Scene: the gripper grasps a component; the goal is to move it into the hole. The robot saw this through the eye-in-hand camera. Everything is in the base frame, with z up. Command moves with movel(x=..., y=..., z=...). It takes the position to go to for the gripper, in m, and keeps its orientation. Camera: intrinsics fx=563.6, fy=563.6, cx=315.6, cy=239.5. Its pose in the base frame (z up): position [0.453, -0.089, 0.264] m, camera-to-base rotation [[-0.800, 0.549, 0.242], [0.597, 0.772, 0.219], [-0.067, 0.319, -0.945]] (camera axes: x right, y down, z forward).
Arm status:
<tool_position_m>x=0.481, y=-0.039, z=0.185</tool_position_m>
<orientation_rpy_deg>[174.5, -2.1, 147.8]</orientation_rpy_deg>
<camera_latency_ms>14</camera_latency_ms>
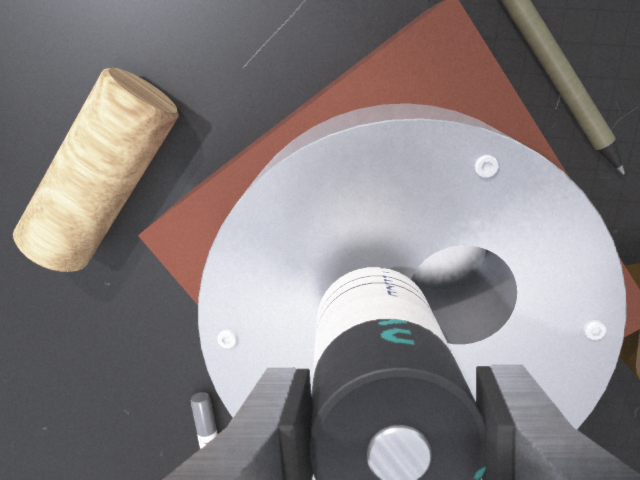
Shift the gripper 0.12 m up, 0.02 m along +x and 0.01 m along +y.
movel(x=0.501, y=-0.029, z=0.305)
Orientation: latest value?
[174.5, -2.1, 147.8]
